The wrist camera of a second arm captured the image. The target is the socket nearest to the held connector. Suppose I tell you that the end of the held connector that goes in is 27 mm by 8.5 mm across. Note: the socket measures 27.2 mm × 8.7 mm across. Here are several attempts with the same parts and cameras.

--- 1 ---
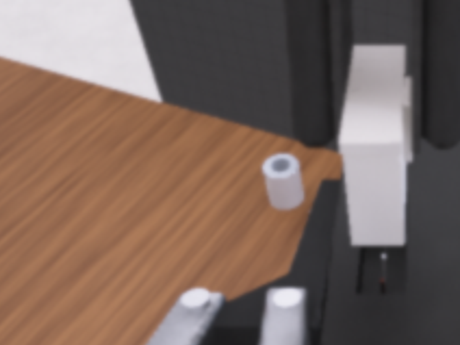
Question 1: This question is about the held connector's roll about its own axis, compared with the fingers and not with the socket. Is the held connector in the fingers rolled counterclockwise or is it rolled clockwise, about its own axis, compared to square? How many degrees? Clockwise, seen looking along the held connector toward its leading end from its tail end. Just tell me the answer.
0°
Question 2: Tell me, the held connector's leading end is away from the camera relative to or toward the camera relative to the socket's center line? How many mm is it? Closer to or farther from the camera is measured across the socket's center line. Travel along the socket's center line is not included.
0.0 mm
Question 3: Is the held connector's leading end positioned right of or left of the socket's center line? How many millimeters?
0.0 mm
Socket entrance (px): (384, 239)

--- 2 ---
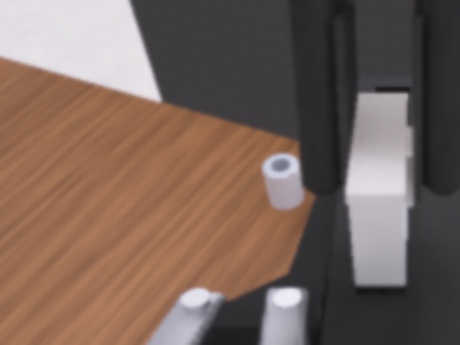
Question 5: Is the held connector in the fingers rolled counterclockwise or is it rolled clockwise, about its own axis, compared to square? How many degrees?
0°
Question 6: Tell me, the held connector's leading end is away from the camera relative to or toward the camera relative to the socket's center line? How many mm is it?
0.0 mm
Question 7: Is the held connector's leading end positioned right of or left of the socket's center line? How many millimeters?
0.0 mm
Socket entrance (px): (384, 239)

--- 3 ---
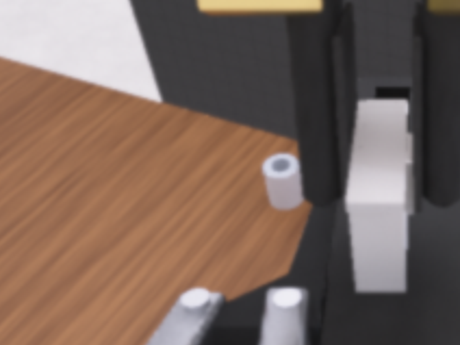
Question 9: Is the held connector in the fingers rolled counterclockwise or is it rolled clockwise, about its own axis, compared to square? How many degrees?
0°
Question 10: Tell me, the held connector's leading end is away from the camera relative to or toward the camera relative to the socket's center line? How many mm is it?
0.0 mm
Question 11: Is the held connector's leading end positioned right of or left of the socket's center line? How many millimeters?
0.0 mm
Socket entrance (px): (384, 239)

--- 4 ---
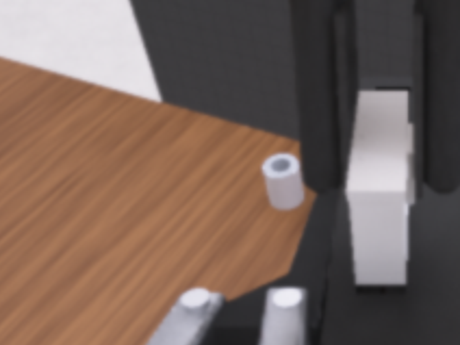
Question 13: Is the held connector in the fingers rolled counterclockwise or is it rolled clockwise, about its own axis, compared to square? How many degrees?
0°
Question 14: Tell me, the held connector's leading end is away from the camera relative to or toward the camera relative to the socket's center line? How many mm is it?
0.0 mm
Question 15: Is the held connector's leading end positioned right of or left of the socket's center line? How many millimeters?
0.1 mm right
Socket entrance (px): (384, 239)

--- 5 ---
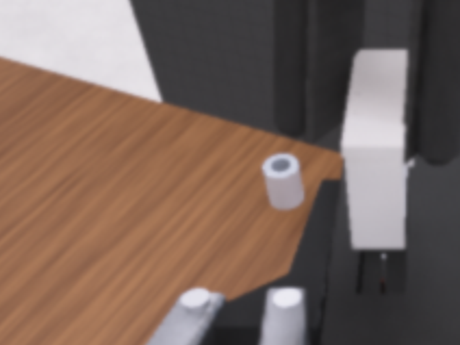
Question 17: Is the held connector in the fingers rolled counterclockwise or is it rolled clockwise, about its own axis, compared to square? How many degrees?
18° counterclockwise
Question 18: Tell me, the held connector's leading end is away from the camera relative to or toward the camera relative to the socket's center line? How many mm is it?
0.0 mm
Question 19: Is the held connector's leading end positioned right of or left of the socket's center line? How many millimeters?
0.0 mm
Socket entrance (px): (384, 239)

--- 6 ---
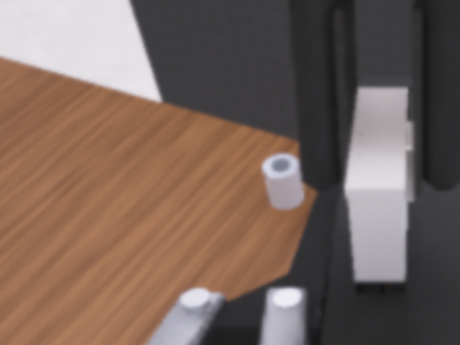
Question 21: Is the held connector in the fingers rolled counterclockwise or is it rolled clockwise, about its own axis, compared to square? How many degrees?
0°
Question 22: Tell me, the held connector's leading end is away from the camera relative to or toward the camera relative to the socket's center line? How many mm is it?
0.1 mm toward
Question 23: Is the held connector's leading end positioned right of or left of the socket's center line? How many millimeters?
0.0 mm
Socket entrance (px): (384, 239)
